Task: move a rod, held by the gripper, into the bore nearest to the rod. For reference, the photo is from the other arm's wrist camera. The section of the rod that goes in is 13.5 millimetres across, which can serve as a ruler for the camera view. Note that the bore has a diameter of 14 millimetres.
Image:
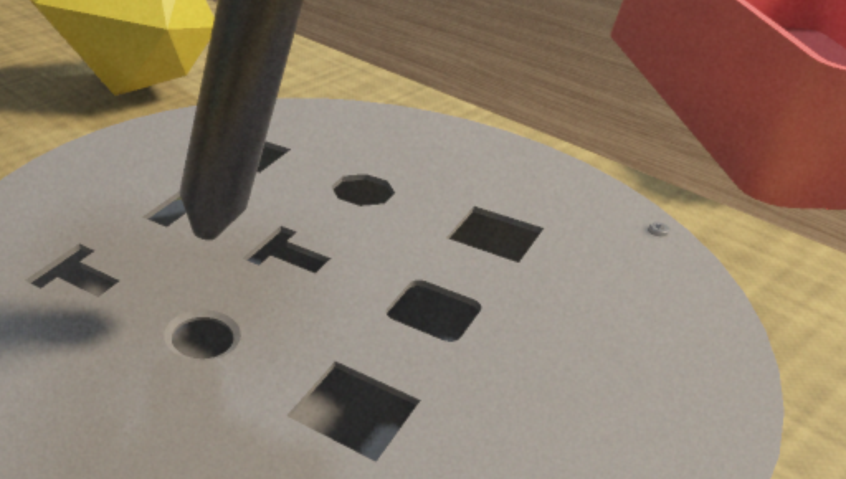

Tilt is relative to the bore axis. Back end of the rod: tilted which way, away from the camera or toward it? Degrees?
Away from the camera, 2.2°
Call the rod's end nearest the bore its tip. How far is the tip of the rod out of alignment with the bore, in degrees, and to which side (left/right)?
12.4 degrees, left
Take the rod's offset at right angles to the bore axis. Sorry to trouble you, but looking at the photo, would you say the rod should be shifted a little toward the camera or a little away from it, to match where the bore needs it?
toward
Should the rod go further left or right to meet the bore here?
left
